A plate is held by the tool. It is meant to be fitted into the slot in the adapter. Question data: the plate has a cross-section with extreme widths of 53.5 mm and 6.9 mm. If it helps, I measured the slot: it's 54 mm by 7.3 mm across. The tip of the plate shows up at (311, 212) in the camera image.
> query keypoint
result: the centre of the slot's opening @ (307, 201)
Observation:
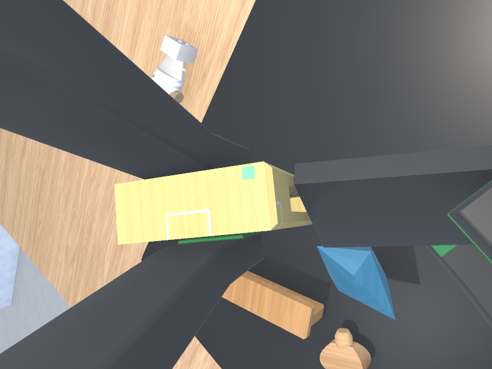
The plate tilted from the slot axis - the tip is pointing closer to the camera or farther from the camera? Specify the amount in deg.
0°

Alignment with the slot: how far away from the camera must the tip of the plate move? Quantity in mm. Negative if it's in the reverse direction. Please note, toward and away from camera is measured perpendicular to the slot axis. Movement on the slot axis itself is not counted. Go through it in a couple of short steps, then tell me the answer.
Tip at (311, 212), slot at (307, 201)
Gap along the axis ≈ 0.8 mm
Pushed straight in, it lands at (308, 212)
Its miss has a component of 0.2 px farther from the camera
Scale that way ≈ 0.51 px/mm
Offset = 0.2 / 0.51 = 0.4 mm
So: -0.4

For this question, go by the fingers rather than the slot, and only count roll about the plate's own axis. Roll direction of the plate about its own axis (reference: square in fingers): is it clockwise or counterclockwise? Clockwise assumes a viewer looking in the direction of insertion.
clockwise

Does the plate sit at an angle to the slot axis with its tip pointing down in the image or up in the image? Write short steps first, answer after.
Tip at (311, 212)
30 mm back along its center line: (404, 207)
If it were straight, that would be at (403, 202)
The difference has a component of 4.9 px down in the image
At about 3.13 px/mm, that's 4.9 / 3.13 = 1.6 mm
Its back end leans asin(1.6 / 30) = 3° that way, so its tip points up in the image
So: up

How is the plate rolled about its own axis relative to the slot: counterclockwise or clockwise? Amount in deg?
24° clockwise

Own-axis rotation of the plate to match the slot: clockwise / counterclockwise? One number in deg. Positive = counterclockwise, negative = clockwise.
24
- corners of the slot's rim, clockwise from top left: (288, 185), (318, 194), (320, 212), (291, 211)
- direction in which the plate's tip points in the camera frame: [-0.94, 0.08, 0.33]
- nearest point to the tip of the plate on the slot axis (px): (309, 201)
